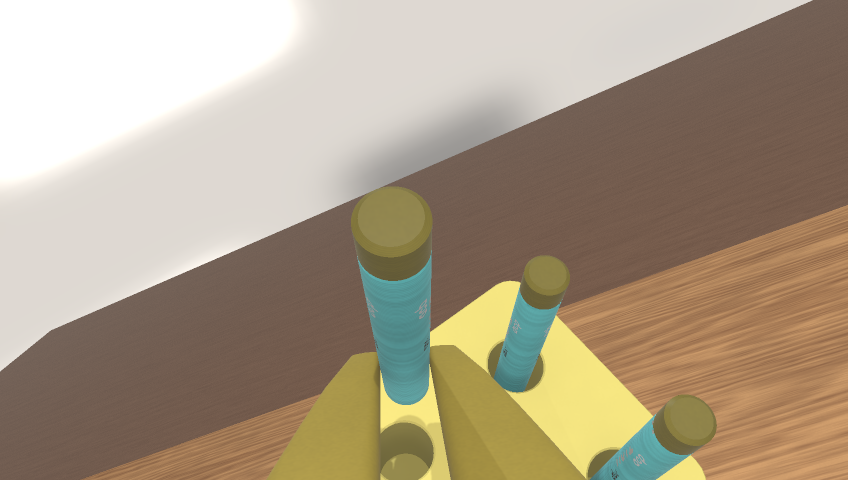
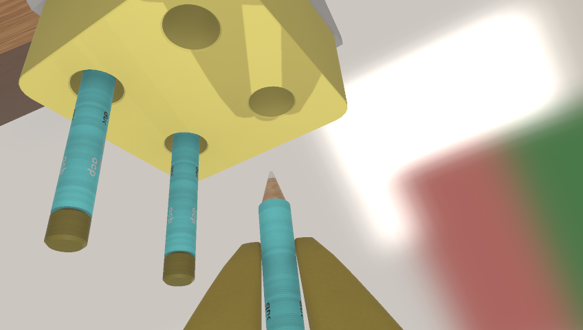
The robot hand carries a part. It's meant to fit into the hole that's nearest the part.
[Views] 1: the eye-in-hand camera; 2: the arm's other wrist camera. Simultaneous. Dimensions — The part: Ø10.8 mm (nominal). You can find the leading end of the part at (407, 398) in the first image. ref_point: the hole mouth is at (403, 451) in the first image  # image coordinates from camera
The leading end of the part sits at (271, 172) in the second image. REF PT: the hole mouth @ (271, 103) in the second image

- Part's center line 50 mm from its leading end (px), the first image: (401, 332)
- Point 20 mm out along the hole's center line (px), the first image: (402, 432)
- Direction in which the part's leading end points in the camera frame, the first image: [0.00, 0.47, 0.88]
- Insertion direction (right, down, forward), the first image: [-0.02, 0.53, 0.85]
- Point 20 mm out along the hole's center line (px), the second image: (275, 146)
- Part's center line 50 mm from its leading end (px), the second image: (283, 310)
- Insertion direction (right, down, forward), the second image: [-0.09, -0.84, 0.54]
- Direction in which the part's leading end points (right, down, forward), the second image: [-0.10, -0.79, 0.60]
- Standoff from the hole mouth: 26.1 mm
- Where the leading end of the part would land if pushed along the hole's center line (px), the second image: (267, 115)
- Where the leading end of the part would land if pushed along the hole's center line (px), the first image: (408, 427)
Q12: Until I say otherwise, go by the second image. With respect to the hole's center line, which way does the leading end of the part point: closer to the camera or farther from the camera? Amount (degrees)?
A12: Farther, 4 degrees
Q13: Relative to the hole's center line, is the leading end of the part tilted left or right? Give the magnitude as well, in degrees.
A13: Left, 1 degree
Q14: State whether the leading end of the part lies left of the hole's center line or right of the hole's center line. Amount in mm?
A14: Left, 2.1 mm
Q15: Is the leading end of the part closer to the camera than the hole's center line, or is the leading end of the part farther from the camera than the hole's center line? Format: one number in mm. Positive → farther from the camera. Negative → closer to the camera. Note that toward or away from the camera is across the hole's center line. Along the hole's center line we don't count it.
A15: 6.9
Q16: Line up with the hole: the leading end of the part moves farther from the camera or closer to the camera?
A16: Closer
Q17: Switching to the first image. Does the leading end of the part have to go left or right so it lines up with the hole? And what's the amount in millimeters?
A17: Left, 1.8 mm
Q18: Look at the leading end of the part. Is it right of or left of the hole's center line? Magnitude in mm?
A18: Right, 1.8 mm
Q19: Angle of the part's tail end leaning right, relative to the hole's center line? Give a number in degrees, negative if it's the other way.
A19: -1
